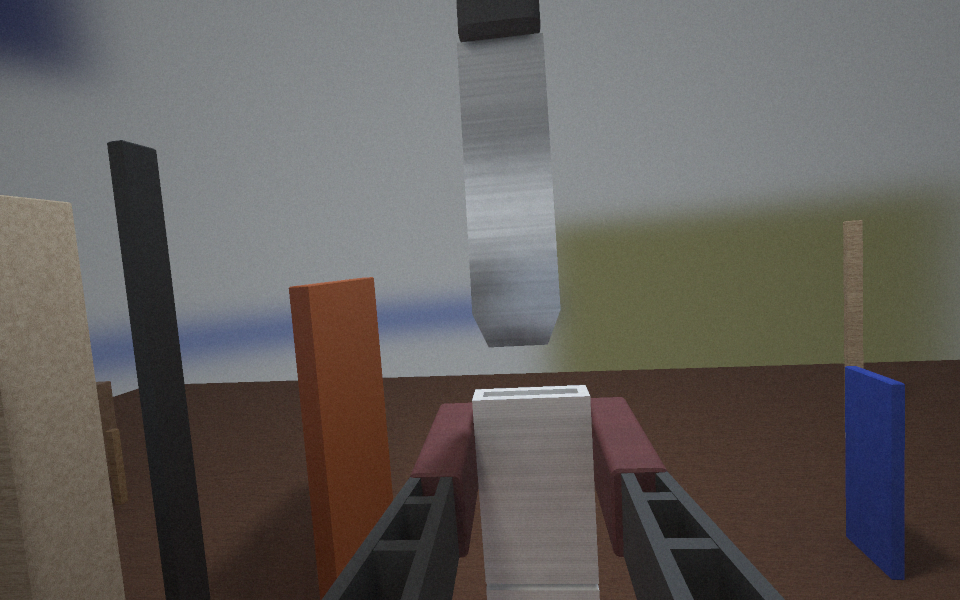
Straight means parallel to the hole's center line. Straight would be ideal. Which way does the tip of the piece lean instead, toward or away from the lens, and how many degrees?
Toward the lens, 8.3°

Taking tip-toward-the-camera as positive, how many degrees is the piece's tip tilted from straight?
8.3 degrees

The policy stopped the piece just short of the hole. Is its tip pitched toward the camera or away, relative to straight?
Its tip is pitched toward the camera.

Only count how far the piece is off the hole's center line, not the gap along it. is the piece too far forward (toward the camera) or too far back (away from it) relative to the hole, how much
too far back, 2.3 mm

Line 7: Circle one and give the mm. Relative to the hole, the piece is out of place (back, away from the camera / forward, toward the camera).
Back, away from the camera, 2.3 mm

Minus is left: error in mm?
-2.1 mm

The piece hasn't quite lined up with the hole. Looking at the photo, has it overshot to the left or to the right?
It has overshot to the left.

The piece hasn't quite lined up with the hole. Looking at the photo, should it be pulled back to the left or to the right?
It should be pulled back to the right.
